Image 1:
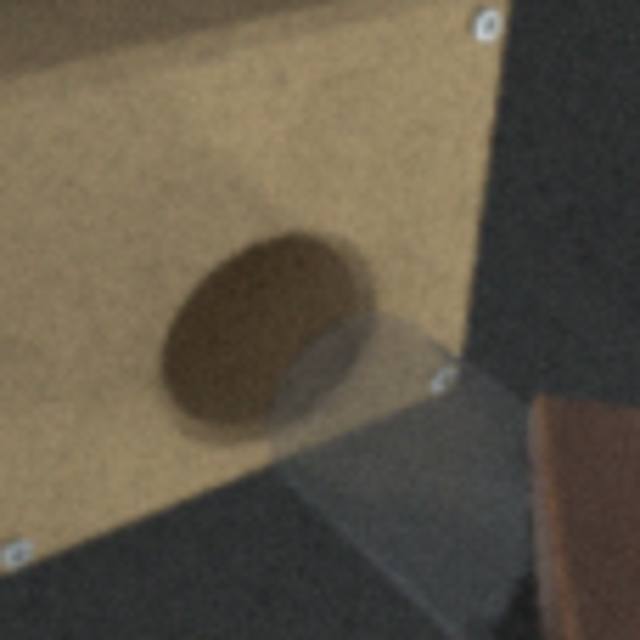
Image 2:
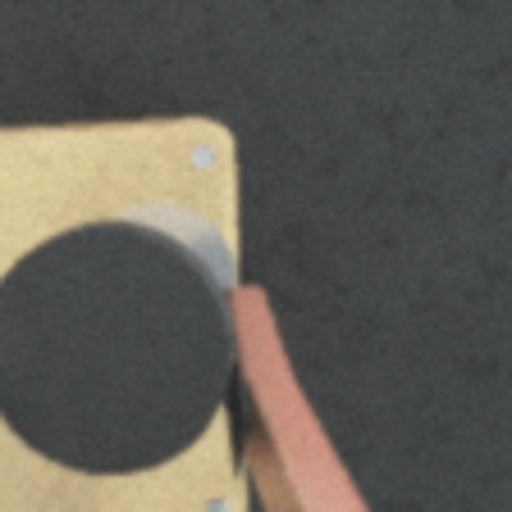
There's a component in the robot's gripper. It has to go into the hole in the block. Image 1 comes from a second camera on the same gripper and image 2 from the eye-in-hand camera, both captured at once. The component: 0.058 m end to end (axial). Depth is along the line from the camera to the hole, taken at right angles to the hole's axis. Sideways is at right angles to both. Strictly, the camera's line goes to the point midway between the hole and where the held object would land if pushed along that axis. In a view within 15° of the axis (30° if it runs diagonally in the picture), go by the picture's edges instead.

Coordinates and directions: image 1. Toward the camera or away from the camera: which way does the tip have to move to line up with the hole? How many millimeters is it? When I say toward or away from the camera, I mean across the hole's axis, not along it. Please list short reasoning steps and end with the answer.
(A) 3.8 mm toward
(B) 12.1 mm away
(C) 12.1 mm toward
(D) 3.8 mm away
Tip at [348, 400], hole at [271, 342]
Gap along the axis ≈ 5.8 mm
Pushed straight in, it lands at [324, 375]
Its miss has a component of 60.3 px away from the camera
Scale that way ≈ 4.99 px/mm
Offset = 60.3 / 4.99 = 12.1 mm
Answer: C
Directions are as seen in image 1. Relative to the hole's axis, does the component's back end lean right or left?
Right
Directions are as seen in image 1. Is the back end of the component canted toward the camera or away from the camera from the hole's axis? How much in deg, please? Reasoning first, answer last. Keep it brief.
Tip at [348, 400]
30 mm back along its center line: [489, 518]
If it were straight, that would be at [486, 544]
The difference has a component of 14.1 px toward the camera
At about 4.15 px/mm, that's 14.1 / 4.15 = 3.4 mm
Its back end leans asin(3.4 / 30) = 7° that way, so its tip points away from the camera
Answer: 7° toward
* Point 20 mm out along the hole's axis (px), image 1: [359, 435]
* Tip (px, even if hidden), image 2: [159, 276]
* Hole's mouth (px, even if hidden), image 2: [110, 318]
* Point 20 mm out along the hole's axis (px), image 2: [107, 343]
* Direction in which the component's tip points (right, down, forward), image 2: [0.22, -0.15, 0.96]
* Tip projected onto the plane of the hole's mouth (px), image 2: [158, 270]
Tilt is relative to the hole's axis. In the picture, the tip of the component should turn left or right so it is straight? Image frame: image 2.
left
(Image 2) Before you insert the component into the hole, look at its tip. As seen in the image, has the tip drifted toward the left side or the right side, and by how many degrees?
The right side, 8 degrees
